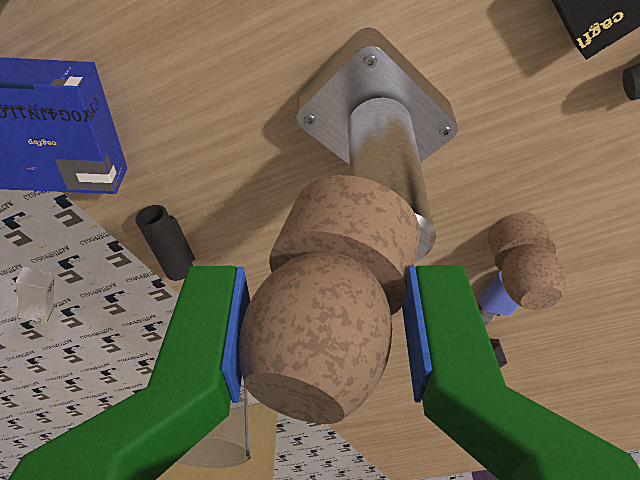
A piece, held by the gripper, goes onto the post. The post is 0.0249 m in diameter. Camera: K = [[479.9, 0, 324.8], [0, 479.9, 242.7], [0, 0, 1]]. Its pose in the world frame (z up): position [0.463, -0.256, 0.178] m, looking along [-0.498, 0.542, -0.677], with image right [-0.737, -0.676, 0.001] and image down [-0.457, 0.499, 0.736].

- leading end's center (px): (355, 224)
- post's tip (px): (395, 245)
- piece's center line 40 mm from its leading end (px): (300, 380)
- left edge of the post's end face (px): (361, 249)
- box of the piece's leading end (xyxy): [295, 174, 420, 266]
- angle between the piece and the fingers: 17°
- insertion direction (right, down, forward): [0.00, -0.74, 0.68]
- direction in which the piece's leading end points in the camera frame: [0.29, -0.73, 0.62]
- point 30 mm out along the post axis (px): (406, 331)
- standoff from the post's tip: 19 mm
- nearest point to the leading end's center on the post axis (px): (402, 296)
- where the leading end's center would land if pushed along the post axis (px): (352, 172)
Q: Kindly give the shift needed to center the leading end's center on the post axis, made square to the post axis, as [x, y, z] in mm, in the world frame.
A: [-29.4, 11.2, 0.0]
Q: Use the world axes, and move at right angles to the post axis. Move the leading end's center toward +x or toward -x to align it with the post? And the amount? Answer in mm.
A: -x, 29 mm
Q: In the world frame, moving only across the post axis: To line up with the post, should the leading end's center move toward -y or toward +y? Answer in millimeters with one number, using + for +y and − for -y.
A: 11
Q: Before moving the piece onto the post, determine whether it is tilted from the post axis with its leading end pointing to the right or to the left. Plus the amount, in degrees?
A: right, 17°
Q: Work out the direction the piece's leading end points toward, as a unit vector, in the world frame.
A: [-0.19, -0.23, -0.96]
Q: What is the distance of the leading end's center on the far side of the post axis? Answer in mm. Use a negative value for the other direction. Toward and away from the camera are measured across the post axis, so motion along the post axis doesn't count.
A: -30
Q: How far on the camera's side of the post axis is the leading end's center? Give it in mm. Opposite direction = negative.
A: 30
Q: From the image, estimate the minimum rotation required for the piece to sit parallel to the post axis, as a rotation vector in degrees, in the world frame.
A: [13, -11, 0]
